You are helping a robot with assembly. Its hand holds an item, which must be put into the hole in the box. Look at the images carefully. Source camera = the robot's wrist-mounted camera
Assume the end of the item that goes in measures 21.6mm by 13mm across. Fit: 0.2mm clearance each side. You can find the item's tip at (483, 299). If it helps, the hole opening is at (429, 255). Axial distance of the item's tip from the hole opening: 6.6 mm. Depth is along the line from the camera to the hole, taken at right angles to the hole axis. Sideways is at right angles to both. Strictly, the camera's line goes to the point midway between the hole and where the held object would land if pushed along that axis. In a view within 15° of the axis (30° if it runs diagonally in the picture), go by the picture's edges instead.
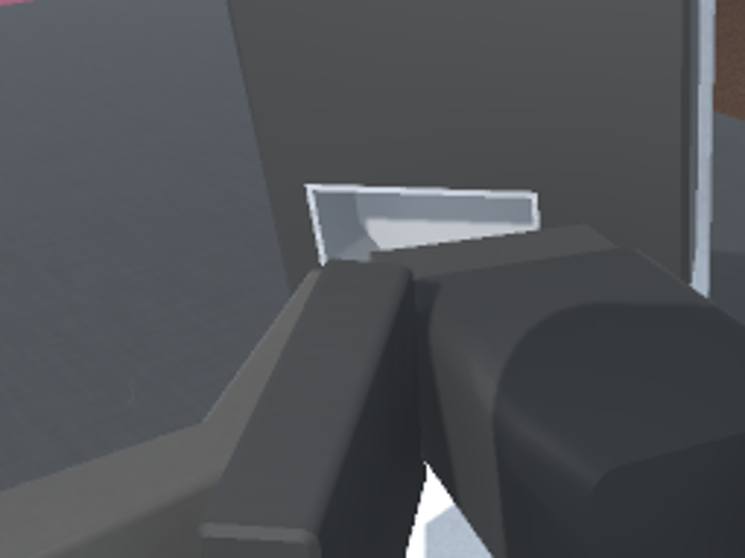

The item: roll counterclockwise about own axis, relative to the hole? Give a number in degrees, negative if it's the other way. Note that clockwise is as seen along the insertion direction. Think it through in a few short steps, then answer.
Across its tip, its midline runs from (373, 317) to (582, 282)
Matched to the hole, that would run from (374, 325) to (582, 275)
So it's rolled about 5° clockwise
Final answer: -5

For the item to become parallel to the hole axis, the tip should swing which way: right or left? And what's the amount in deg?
28° right

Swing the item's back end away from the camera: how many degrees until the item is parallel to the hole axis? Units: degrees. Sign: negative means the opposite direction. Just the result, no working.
22

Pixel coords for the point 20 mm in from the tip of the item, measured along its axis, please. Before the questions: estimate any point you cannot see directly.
(574, 388)

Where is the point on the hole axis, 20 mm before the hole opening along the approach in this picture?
(367, 354)

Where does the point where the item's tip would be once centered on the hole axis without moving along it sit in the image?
(411, 284)

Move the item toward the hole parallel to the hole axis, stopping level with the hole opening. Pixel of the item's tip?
(498, 269)

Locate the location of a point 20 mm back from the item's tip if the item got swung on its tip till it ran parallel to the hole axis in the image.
(428, 412)
